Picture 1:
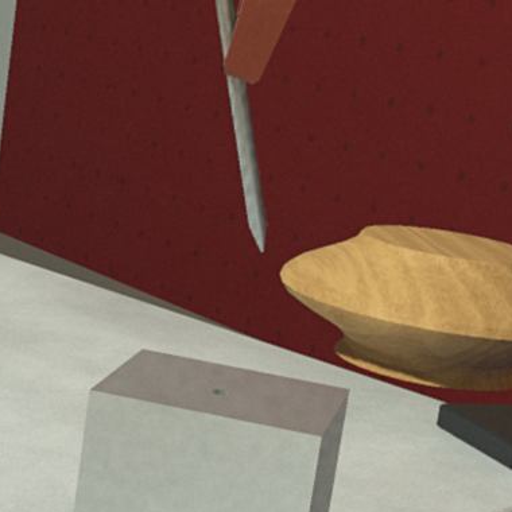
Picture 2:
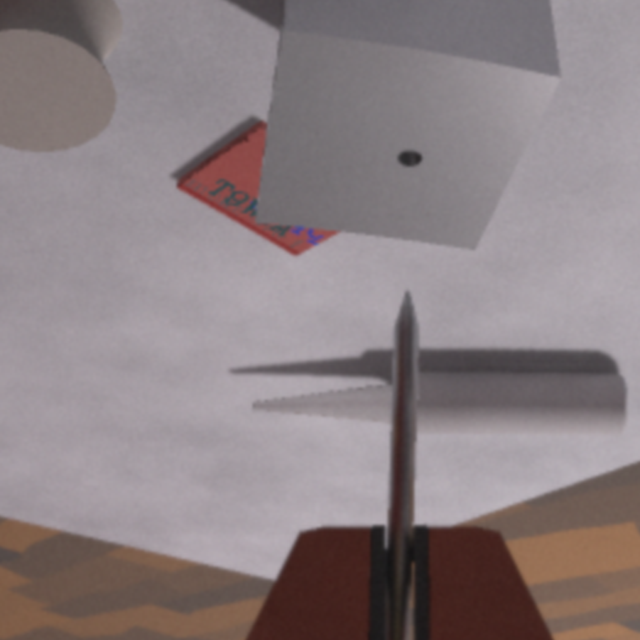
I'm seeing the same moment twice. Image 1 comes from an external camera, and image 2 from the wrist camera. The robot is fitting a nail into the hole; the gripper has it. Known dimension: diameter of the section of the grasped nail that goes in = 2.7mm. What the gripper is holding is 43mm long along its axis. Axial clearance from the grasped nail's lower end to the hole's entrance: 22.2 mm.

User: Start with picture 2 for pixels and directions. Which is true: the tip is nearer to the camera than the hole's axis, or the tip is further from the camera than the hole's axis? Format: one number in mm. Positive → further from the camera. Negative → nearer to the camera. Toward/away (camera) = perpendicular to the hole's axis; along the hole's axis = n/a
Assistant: -3.3
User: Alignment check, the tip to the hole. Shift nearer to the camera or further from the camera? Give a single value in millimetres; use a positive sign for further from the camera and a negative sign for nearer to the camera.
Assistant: 3.3
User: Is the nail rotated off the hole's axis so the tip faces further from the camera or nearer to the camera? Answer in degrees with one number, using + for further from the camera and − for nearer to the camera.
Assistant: -17
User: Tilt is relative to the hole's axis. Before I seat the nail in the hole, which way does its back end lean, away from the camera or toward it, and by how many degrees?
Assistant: Away from the camera, by 17 degrees.
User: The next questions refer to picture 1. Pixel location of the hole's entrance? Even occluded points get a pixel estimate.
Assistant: [218, 392]
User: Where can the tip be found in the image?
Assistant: [262, 251]
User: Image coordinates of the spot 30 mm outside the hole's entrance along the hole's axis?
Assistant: [247, 196]
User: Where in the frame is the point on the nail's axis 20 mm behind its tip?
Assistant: [242, 117]
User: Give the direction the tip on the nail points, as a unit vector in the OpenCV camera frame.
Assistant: [0.16, 0.97, 0.19]
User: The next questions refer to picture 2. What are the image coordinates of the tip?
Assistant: [407, 290]
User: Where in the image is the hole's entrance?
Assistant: [409, 158]
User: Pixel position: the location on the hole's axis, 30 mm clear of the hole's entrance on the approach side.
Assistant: [407, 369]
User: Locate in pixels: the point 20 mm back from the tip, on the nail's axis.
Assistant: [402, 476]
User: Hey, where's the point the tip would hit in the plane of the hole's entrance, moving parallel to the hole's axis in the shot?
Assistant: [409, 140]
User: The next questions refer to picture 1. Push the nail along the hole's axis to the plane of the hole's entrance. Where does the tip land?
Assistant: [240, 395]
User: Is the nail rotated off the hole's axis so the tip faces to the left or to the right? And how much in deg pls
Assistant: 17° right
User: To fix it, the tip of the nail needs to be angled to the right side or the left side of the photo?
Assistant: It needs to be angled to the left side.
